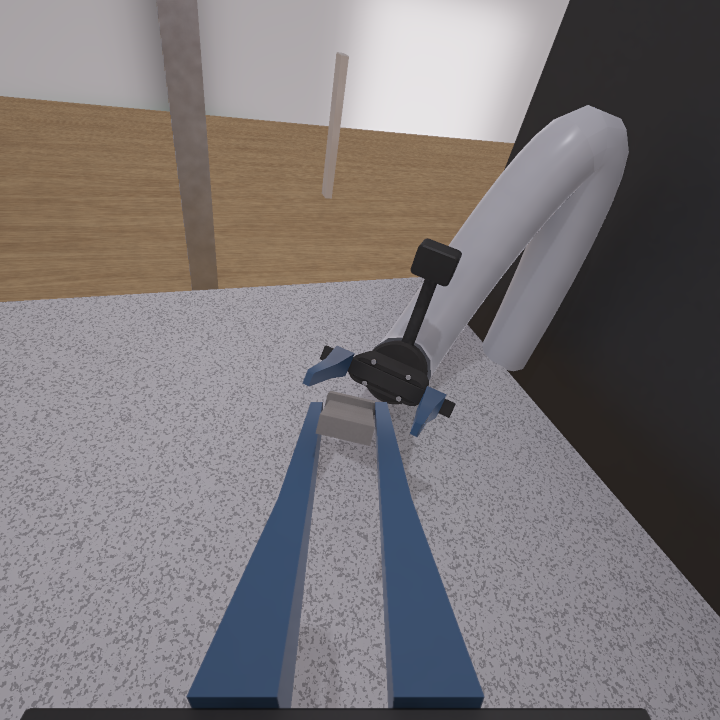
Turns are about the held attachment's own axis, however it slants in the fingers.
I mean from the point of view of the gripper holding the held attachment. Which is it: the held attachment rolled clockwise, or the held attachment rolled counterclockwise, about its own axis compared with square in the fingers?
clockwise
